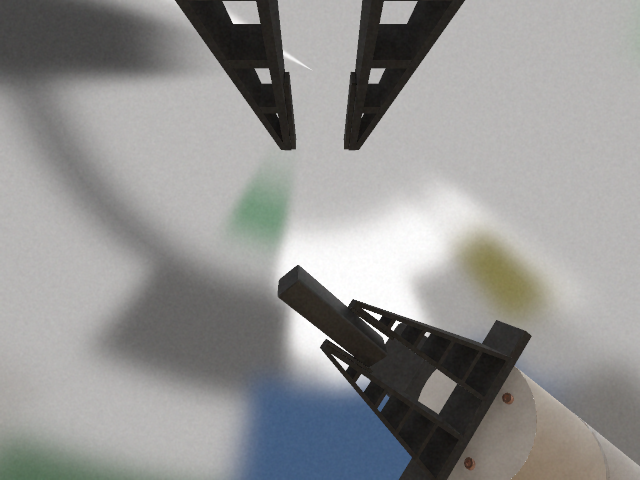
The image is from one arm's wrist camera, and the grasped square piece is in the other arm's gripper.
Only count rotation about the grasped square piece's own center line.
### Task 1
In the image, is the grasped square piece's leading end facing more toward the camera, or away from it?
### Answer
Toward
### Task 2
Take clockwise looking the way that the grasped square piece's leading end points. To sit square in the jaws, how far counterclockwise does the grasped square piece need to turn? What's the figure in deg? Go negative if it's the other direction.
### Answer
-28
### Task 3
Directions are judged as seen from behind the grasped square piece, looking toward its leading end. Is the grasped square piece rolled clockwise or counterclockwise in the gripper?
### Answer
Counterclockwise
